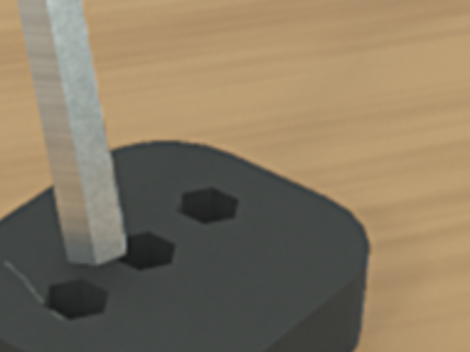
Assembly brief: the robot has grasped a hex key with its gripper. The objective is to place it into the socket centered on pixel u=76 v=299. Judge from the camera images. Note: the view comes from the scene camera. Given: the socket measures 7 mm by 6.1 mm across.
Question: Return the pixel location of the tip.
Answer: (97, 253)
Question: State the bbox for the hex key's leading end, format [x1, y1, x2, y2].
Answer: [69, 238, 126, 268]
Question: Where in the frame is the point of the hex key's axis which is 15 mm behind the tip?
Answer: (71, 114)
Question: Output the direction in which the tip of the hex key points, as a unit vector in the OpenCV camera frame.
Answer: [0.12, 0.83, 0.55]
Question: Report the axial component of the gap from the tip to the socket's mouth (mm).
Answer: 2.6 mm
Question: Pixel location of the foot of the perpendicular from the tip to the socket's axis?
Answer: (76, 277)
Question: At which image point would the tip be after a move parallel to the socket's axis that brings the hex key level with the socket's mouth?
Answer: (97, 274)
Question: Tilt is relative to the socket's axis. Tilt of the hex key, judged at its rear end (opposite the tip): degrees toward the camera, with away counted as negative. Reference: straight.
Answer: -8°
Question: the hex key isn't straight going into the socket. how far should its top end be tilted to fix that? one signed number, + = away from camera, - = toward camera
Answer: -8°
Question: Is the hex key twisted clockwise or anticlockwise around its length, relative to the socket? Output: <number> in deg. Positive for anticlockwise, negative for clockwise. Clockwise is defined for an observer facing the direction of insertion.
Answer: 10
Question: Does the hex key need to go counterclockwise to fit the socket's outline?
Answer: No
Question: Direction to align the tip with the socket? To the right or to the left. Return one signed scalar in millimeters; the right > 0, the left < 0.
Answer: -2.1
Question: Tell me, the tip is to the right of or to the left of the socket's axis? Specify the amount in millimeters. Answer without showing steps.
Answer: right, 2.1 mm
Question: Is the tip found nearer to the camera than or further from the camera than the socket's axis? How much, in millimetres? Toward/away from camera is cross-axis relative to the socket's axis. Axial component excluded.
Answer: further, 4.2 mm
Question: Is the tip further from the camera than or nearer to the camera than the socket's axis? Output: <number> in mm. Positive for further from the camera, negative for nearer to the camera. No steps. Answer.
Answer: 4.2
